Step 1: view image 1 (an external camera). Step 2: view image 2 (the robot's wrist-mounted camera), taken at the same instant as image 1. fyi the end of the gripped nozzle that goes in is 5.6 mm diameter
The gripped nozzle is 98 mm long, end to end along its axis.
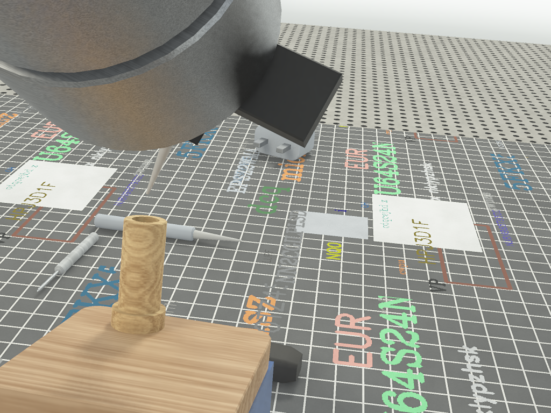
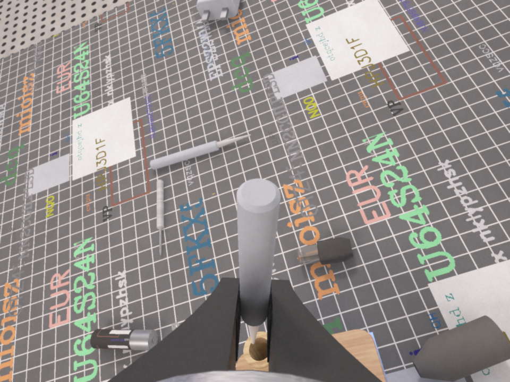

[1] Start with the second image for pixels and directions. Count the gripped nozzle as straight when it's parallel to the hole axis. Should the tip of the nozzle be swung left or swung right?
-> It should be swung right.
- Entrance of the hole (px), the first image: (145, 219)
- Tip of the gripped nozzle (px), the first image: (147, 193)
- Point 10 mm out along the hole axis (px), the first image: (147, 191)
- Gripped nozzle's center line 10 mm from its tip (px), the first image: (157, 168)
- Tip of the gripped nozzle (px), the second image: (253, 342)
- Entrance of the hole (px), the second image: (259, 348)
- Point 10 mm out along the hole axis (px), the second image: (252, 341)
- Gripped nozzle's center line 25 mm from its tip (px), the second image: (253, 320)
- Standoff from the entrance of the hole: 9 mm
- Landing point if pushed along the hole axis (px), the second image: (259, 349)
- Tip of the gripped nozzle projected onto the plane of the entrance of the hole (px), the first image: (145, 219)
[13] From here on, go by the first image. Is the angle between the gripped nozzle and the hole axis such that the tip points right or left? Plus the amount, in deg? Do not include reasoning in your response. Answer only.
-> 16 deg left
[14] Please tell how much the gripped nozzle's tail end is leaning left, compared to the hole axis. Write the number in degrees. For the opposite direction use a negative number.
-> -16
